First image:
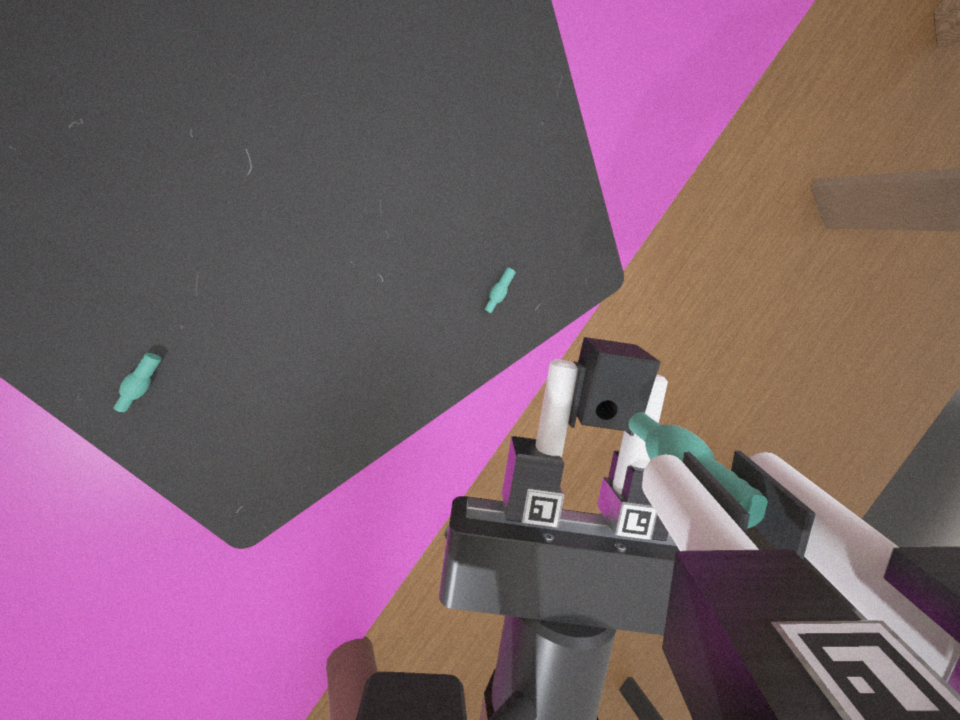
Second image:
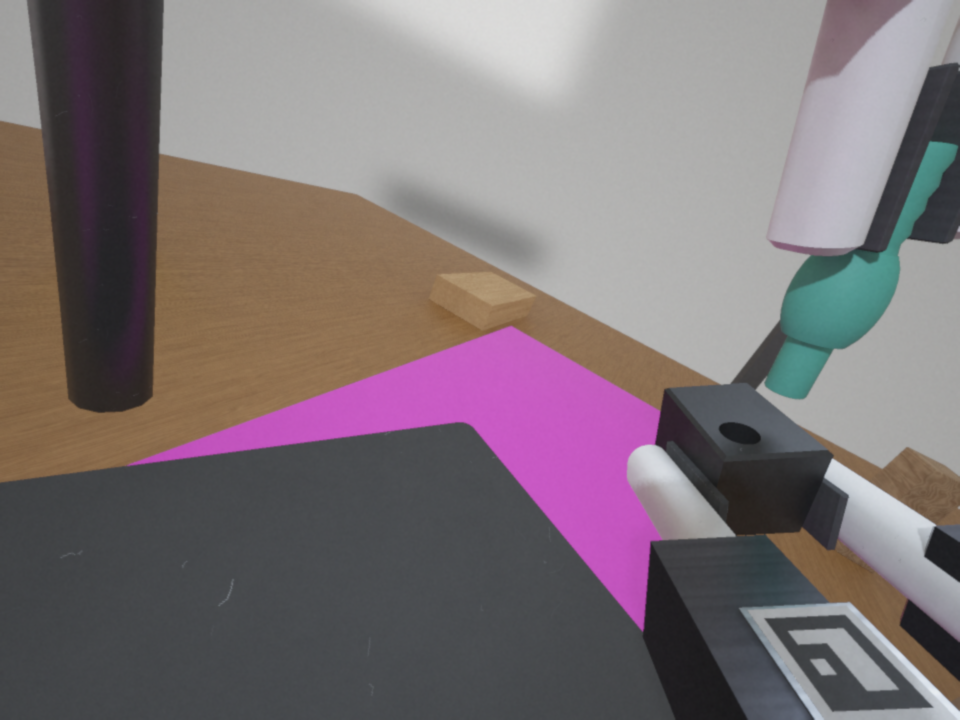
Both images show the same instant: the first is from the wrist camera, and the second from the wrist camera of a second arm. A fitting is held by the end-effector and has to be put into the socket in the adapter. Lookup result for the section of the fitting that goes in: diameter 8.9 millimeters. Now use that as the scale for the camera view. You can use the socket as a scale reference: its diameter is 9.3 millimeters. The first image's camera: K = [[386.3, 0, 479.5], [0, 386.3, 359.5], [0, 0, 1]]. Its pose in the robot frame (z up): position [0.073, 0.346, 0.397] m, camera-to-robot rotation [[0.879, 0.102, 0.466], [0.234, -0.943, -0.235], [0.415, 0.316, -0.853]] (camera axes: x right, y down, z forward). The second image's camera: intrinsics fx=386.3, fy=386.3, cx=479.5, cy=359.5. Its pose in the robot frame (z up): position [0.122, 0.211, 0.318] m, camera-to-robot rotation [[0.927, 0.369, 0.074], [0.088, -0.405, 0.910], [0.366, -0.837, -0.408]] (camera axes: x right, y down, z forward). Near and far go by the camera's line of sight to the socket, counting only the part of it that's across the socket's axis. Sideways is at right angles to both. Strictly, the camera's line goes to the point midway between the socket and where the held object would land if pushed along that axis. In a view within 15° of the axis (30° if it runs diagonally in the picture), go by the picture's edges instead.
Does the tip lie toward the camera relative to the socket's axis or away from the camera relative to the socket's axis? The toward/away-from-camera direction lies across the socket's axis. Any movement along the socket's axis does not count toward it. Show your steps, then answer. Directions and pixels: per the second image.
The second image: tip at (784, 390), socket at (739, 432)
The first image: tip at (638, 422), socket at (606, 410)
Let g be the gap along the axis, d the offset away from the second image's camera, and s the offset to the right in the second image
s ≈ 6.1 mm
In the second image it looks 13.1 mm out along the axis: 0.83 g + 0.55 d - 0.02 s = 13.1
In the first image it looks 7.5 mm across the axis (right is positive): 1.0 d + 0.09 s = 7.5
Solving: g = 11.3 mm, d = 7.0 mm
Final answer: Away
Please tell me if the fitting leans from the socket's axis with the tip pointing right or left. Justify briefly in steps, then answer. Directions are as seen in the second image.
Tip at (784, 390)
30 mm back along its center line: (849, 269)
If it were straight, that would be at (825, 269)
The difference has a component of 24.9 px right
At about 6.24 px/mm, that's 24.9 / 6.24 = 4.0 mm
Its rear end leans asin(4.0 / 30) = 8° that way, so its tip points left
Final answer: Left
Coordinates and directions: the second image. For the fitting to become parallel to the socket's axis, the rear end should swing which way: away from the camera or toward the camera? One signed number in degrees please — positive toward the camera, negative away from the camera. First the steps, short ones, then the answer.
If it were straight, the fitting would be seen about 63° from end-on
It's seen about 71° from end-on
Its rear end leans 71 - 63 = 8° away from the camera, so its tip points toward the camera
Final answer: +8
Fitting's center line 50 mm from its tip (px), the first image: (740, 504)
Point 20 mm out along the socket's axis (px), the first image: (622, 432)
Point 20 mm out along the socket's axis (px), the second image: (759, 364)
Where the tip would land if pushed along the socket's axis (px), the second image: (771, 427)
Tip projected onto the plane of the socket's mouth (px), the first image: (628, 410)
